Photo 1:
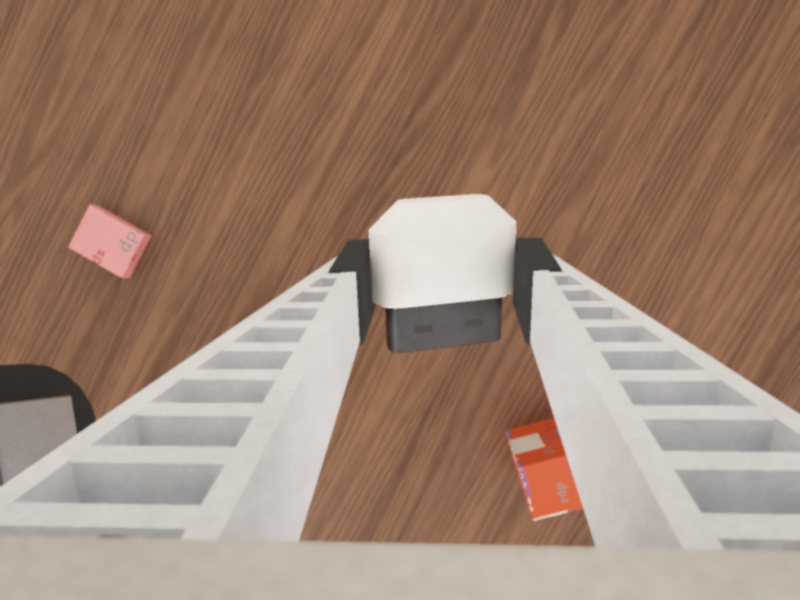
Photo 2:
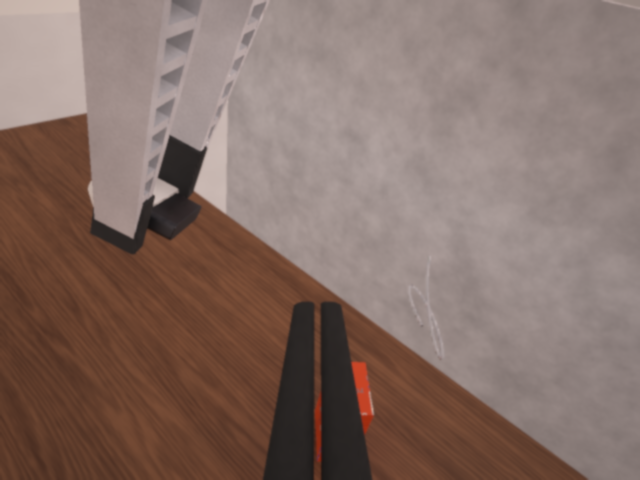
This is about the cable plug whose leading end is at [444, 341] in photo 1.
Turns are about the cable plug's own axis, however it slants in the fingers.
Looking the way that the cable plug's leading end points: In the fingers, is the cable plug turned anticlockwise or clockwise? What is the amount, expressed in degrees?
anticlockwise, 17°
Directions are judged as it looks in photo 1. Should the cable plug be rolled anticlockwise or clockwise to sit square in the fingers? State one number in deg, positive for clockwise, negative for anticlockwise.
17
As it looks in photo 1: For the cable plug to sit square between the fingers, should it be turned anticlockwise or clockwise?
clockwise
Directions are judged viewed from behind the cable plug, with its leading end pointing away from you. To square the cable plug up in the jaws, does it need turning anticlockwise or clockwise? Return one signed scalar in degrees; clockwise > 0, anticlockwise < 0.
17
